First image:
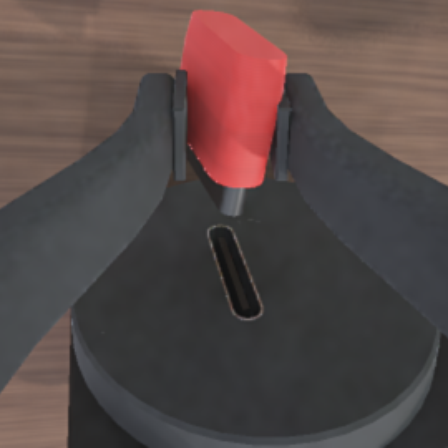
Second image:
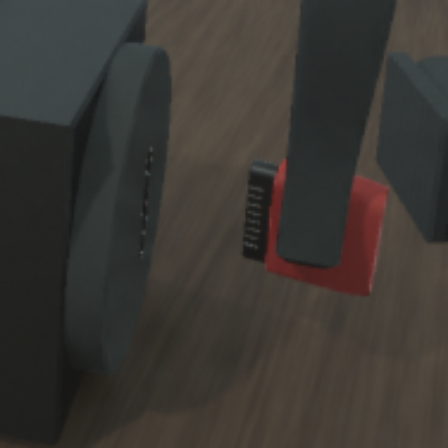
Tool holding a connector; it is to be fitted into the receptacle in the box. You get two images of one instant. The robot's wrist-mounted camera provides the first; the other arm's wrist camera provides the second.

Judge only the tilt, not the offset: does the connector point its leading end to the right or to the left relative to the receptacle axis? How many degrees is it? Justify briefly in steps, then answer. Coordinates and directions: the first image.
Leading end at (207, 175)
30 mm back along its center line: (232, 47)
If it were straight, that would be at (208, 46)
The difference has a component of 24.3 px to the right
At about 4.89 px/mm, that's 24.3 / 4.89 = 5.0 mm
Its back end leans asin(5.0 / 30) = 10° that way, so its leading end points to the left
Final answer: Left, 10 degrees
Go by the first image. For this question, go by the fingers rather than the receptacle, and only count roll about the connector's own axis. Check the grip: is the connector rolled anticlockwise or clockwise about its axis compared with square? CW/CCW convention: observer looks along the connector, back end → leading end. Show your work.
Across its leading end, its midline runs from (196, 175) to (218, 174)
Square in the fingers, that would run from (195, 173) to (219, 177)
So it's rolled about 20° anticlockwise
Final answer: Anticlockwise
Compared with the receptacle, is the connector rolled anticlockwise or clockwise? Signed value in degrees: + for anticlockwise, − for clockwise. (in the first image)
9
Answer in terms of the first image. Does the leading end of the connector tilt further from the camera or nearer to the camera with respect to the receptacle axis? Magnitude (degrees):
Nearer, 2 degrees
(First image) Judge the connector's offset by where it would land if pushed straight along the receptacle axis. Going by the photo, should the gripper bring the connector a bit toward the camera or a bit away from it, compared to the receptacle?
A bit away from the camera, 1.9 mm.
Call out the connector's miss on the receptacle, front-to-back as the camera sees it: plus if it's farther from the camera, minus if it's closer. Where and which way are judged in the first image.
-1.9 mm
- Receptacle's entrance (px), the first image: (232, 267)
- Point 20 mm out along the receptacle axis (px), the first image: (234, 195)
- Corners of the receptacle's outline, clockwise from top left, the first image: (206, 228), (229, 225), (264, 315), (236, 319)
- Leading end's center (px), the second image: (248, 208)
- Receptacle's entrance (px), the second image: (144, 205)
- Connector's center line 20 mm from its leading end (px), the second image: (324, 229)
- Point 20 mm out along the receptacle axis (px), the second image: (221, 219)
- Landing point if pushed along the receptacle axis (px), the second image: (149, 192)
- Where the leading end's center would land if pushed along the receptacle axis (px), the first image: (207, 272)
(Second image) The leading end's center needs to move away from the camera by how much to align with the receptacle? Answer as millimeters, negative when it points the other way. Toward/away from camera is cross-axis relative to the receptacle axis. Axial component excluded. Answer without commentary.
-5.1
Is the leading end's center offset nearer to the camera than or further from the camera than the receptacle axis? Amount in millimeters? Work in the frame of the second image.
Further, 5.1 mm
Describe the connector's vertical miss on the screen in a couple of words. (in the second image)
Too far up
